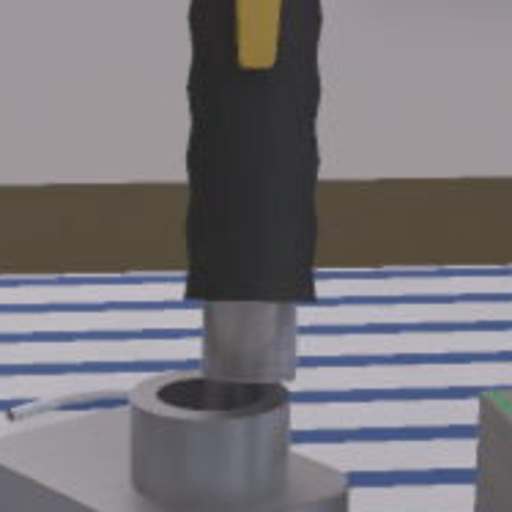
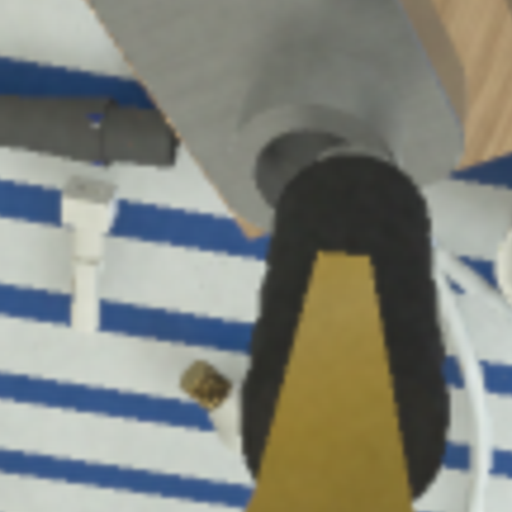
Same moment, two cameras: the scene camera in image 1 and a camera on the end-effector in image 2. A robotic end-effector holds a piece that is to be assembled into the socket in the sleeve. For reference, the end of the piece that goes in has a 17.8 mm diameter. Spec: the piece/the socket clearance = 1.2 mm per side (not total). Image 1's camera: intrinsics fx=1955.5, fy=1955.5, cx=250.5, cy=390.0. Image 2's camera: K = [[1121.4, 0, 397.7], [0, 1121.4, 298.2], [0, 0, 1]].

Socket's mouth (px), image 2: (312, 178)
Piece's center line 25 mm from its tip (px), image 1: (251, 246)
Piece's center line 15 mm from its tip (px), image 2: (352, 228)
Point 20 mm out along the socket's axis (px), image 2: (297, 252)
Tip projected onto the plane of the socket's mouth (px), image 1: (248, 391)
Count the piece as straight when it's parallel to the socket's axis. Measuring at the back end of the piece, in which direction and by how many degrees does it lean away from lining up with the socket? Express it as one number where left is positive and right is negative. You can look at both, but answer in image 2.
-2°
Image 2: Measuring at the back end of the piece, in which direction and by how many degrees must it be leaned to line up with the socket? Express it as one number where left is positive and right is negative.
+2°
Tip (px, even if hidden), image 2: (353, 191)
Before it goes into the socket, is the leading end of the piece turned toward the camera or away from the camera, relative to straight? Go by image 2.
away
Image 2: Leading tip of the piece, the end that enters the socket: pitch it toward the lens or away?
Toward the lens
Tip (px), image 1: (248, 380)
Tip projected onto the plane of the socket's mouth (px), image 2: (354, 183)
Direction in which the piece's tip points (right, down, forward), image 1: [-0.02, 1.00, 0.06]
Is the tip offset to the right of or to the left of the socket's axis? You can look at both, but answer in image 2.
Right
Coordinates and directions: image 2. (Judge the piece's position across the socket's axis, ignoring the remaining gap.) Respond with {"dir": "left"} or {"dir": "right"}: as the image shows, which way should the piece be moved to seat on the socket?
{"dir": "left"}
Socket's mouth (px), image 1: (209, 393)
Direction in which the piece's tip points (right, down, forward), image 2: [-0.02, -0.47, 0.88]
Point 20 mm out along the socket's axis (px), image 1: (210, 290)
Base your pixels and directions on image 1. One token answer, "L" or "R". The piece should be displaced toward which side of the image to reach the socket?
L
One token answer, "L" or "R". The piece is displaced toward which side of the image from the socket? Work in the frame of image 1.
R
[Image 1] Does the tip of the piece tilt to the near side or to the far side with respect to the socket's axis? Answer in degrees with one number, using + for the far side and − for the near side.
-15
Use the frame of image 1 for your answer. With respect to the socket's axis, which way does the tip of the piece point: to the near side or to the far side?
Near side
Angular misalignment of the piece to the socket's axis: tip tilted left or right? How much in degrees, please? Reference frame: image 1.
1° left
